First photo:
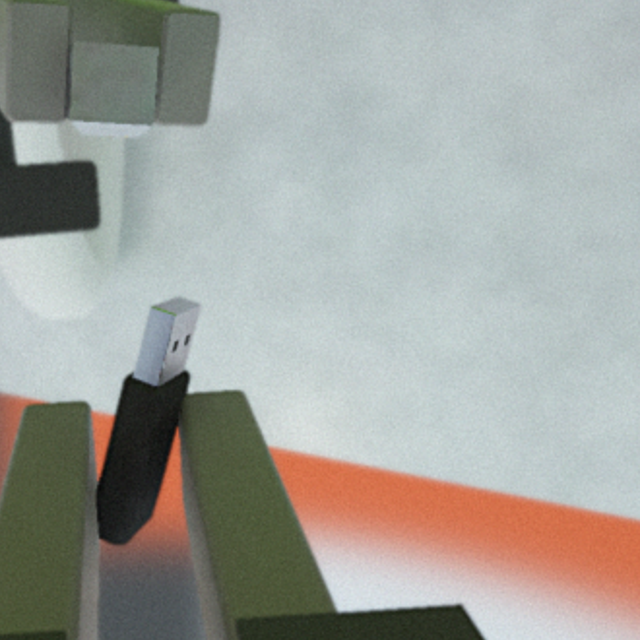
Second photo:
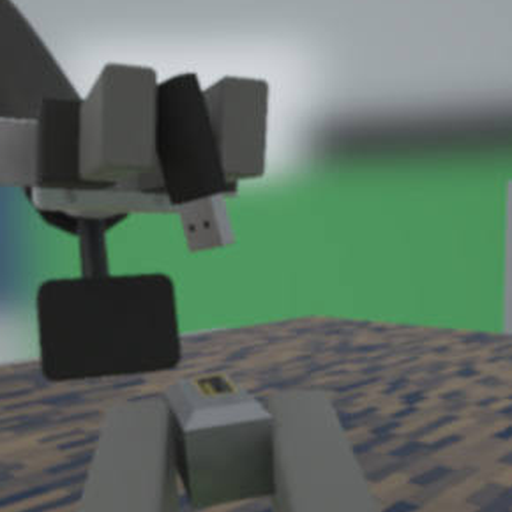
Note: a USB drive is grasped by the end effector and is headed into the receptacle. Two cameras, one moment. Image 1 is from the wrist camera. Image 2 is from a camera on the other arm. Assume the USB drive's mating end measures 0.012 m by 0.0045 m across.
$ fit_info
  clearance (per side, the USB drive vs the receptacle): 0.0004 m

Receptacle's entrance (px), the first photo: [111, 133]
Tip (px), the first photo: [177, 304]
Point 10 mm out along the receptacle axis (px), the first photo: [108, 185]
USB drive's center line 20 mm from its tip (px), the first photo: [147, 419]
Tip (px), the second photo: [212, 247]
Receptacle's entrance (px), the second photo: [214, 385]
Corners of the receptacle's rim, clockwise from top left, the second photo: [194, 379], [220, 375], [235, 391], [207, 395]
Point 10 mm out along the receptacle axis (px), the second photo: [209, 333]
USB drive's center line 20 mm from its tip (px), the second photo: [190, 164]
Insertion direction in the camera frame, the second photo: [0.10, 0.99, 0.13]
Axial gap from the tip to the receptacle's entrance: 24.0 mm
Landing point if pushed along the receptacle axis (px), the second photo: [221, 346]
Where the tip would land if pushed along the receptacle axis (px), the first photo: [190, 151]

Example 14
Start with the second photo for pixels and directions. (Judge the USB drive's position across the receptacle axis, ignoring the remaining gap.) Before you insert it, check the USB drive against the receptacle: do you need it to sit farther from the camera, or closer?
Closer

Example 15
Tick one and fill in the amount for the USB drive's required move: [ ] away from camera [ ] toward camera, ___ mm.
Toward camera, 34.8 mm

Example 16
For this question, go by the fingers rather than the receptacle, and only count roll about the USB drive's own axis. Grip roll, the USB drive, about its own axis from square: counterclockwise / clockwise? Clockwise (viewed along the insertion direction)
Counterclockwise

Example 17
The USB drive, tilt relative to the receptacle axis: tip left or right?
Right

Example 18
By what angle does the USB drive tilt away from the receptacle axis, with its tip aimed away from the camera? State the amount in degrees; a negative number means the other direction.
1

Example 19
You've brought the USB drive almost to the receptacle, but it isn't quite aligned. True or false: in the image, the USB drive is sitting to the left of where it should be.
False

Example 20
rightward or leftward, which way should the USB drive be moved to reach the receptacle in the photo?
leftward

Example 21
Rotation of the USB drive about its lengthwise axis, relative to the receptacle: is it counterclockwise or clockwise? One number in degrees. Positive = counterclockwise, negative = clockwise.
32
